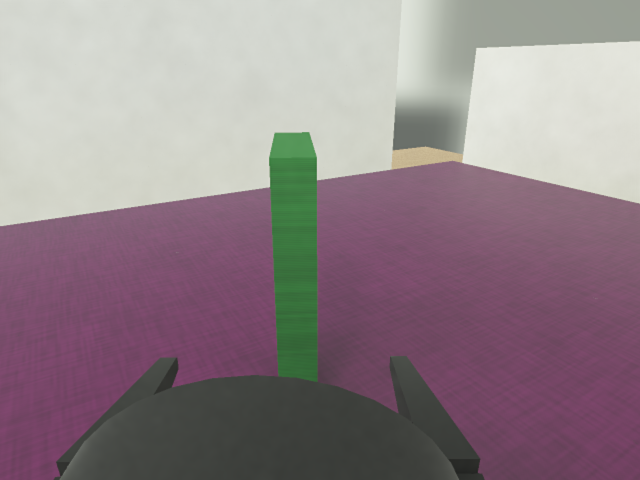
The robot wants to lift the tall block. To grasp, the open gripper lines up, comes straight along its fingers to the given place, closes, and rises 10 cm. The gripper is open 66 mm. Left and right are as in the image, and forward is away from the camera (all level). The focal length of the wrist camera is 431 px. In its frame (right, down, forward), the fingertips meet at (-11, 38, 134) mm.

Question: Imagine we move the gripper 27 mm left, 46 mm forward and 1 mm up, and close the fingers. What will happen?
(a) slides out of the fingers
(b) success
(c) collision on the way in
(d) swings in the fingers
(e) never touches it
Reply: c

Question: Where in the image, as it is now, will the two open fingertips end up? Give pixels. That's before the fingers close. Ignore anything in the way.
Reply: (146, 288) and (307, 288)
